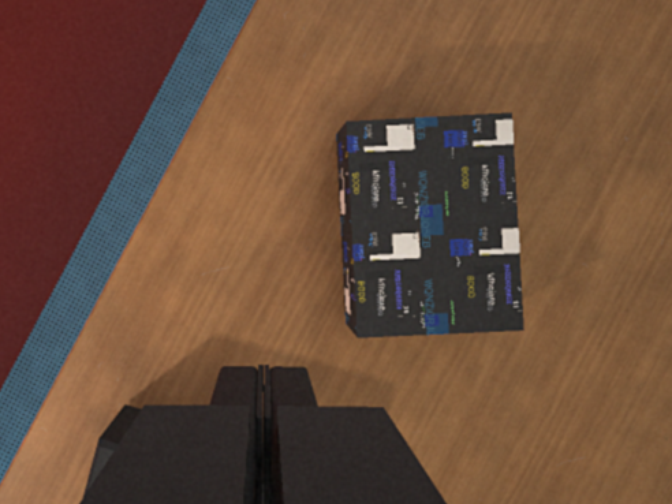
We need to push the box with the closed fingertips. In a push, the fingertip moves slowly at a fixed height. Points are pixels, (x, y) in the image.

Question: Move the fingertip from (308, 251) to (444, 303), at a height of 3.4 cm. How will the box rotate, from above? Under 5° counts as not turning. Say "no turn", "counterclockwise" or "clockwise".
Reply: counterclockwise
